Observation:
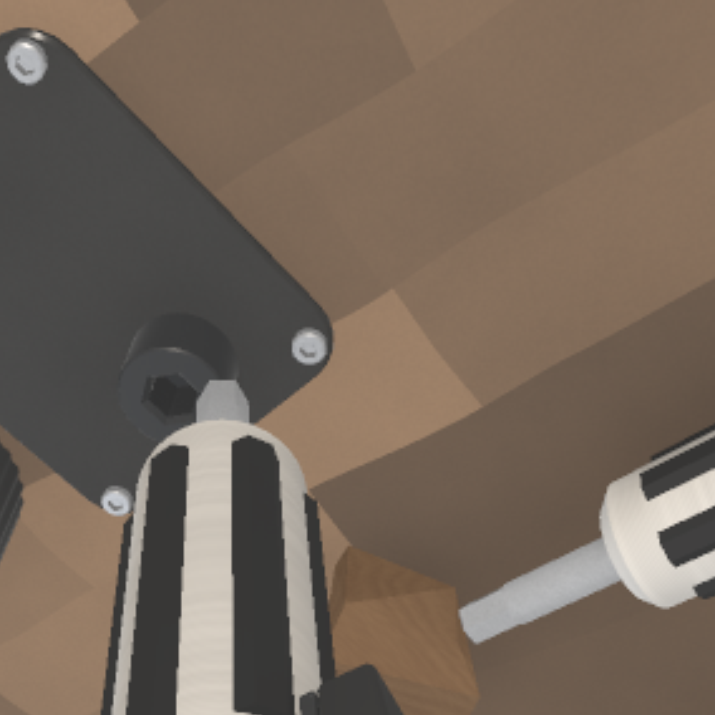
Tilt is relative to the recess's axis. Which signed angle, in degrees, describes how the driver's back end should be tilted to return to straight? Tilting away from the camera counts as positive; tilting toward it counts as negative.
+14°

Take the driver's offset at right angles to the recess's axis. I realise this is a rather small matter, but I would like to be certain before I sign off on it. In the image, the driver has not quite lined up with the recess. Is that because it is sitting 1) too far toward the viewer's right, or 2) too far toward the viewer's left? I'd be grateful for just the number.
1

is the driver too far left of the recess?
no

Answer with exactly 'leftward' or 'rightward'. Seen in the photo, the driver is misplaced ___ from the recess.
rightward

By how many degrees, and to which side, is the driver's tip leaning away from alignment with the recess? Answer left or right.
6 degrees, left

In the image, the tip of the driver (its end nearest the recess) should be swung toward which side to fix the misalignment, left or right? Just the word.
right

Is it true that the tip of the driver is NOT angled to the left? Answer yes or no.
no

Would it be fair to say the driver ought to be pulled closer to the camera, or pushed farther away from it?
pushed

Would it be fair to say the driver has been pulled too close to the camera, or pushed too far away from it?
pulled

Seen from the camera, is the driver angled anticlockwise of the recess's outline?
No

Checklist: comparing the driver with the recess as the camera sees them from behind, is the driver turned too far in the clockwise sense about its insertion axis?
Yes

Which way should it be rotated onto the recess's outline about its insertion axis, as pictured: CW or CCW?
CCW
